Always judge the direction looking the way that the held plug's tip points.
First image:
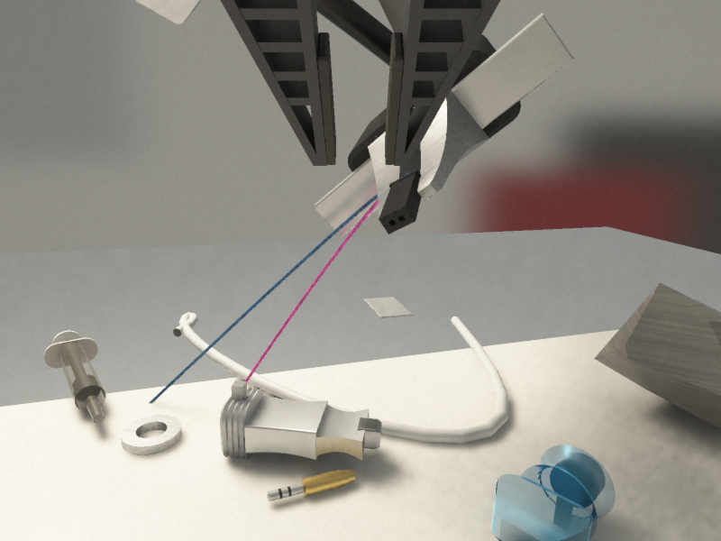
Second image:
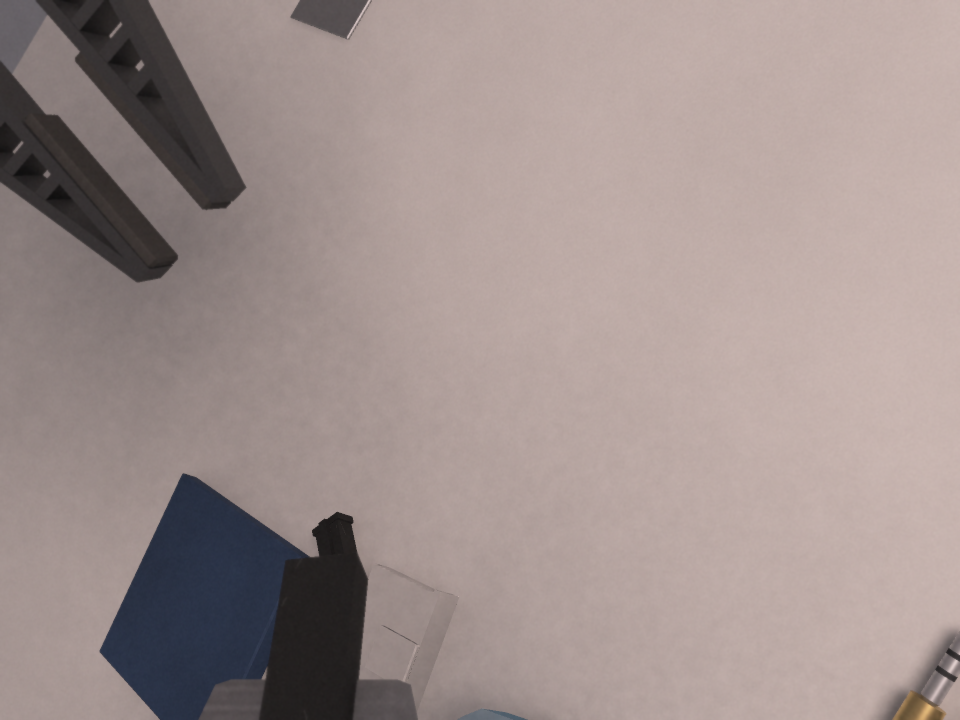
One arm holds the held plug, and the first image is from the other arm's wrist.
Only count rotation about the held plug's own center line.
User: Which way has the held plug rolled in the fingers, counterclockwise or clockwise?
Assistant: Counterclockwise
